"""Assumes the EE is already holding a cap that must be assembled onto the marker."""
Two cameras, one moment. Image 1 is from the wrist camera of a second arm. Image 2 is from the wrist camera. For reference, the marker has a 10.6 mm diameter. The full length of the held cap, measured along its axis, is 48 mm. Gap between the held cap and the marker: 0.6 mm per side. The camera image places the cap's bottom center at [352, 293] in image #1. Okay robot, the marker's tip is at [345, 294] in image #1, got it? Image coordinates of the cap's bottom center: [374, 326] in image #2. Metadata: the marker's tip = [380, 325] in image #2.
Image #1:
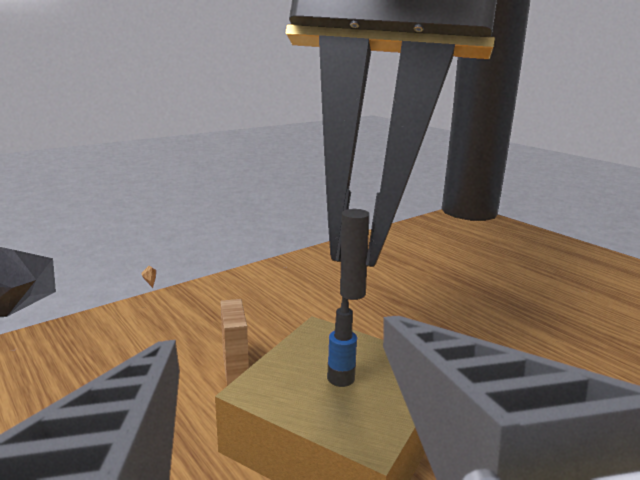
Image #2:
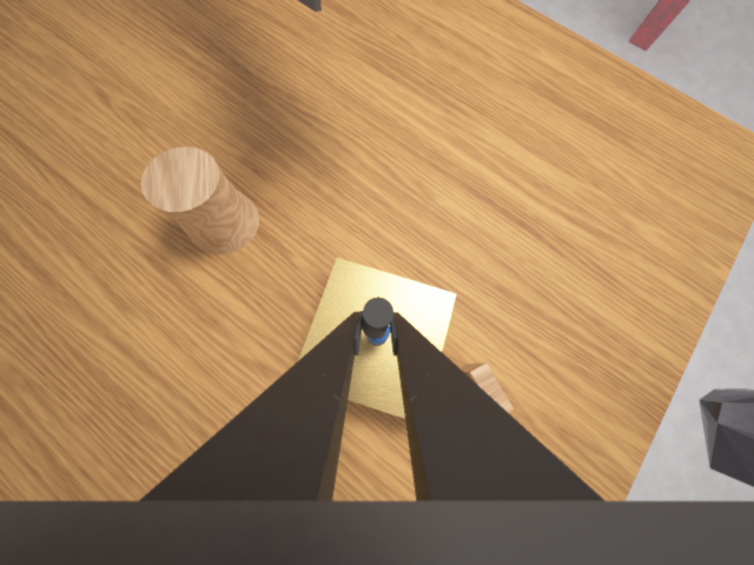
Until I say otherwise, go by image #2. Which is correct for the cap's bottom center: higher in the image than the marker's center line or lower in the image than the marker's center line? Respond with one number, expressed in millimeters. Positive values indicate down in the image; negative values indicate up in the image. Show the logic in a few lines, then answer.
Bottom at [374, 326], marker at [380, 325]
Gap along the axis ≈ 0.3 mm
Pushed straight on, it lands at [373, 327]
Its miss has a component of 1.3 px down in the image
Scale that way ≈ 1.63 px/mm
Offset = 1.3 / 1.63 = 0.8 mm
Final answer: 0.8
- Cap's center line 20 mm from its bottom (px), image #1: [354, 261]
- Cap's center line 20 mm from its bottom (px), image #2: [375, 321]
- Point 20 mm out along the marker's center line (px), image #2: [382, 320]
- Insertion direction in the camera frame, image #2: [-0.04, 0.27, 0.96]
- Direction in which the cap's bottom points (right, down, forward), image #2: [-0.06, 0.28, 0.96]
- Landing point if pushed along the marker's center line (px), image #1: [352, 294]
